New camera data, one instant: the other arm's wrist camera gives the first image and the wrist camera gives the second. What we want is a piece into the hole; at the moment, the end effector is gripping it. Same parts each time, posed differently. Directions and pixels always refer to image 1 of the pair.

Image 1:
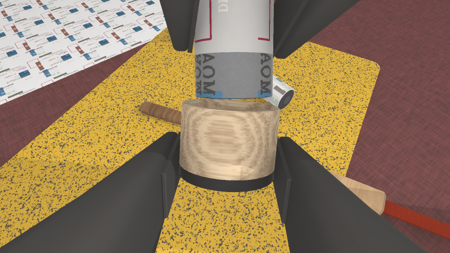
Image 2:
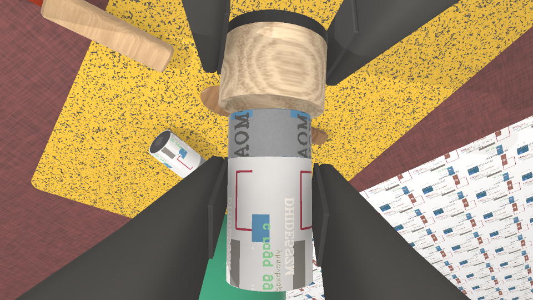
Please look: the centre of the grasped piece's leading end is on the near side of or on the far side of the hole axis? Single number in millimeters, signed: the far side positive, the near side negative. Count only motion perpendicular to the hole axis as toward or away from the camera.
-2.9
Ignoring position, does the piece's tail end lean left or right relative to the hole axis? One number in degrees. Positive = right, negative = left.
-4
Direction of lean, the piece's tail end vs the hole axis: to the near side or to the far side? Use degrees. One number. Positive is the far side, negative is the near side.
+2
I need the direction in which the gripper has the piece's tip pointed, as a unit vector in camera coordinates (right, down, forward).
[0.01, 0.99, 0.14]

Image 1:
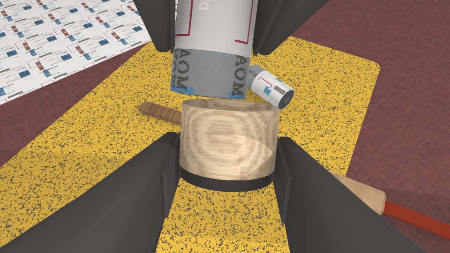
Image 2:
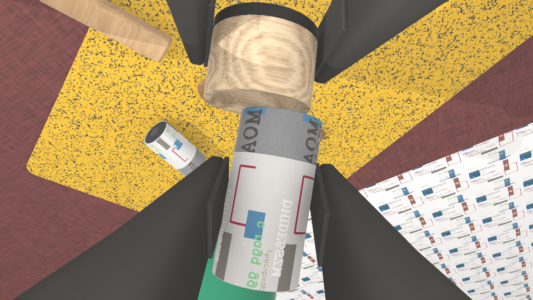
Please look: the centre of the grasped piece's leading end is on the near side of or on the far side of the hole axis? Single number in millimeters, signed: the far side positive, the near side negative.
-1.4
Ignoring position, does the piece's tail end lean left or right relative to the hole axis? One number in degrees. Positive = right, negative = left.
+3
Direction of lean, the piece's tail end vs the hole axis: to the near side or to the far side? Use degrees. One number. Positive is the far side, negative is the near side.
+2
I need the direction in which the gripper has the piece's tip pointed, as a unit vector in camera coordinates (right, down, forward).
[-0.12, 0.98, 0.15]

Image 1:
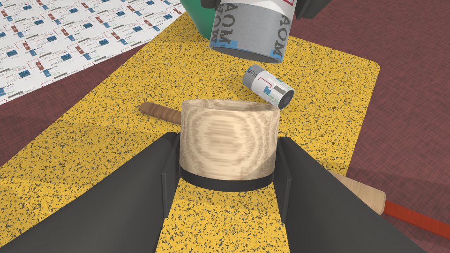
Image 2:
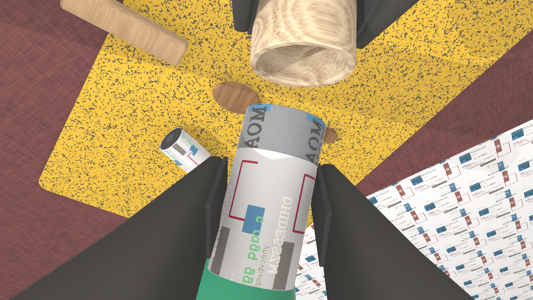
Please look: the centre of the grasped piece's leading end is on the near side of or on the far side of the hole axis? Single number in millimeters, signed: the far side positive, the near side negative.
+2.2
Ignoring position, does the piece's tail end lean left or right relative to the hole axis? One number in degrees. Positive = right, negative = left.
+8
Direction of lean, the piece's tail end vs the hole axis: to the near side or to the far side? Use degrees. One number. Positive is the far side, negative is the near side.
+3
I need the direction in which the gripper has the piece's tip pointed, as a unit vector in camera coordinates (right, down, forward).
[-0.21, 0.97, 0.12]

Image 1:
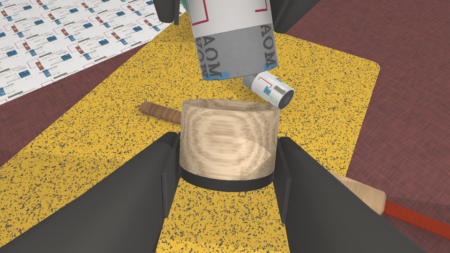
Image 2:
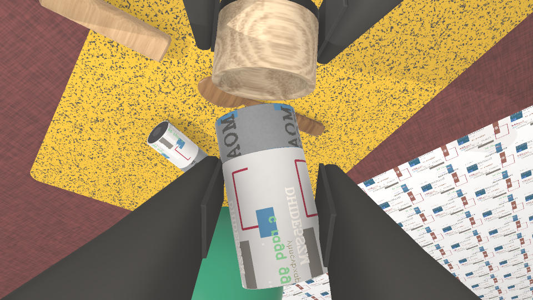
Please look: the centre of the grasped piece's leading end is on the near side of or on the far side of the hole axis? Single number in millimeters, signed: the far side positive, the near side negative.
-1.3
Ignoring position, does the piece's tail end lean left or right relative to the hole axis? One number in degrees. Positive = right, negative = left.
-14
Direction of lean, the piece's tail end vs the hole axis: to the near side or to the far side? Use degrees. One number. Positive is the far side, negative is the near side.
-6
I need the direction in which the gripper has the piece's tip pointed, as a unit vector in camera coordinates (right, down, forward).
[0.18, 0.95, 0.27]

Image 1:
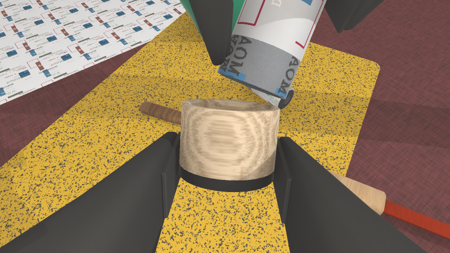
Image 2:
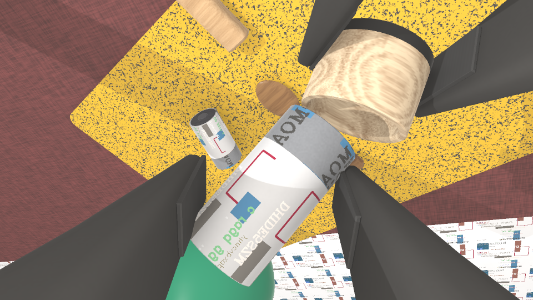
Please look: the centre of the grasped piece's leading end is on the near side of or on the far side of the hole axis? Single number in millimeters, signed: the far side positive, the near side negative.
+3.1
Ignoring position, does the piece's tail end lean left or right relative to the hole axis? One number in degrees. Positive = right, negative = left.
+17
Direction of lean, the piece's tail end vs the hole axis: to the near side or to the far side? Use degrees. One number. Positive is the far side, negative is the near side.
+4
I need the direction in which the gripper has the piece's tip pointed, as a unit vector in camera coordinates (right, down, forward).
[-0.37, 0.92, 0.11]
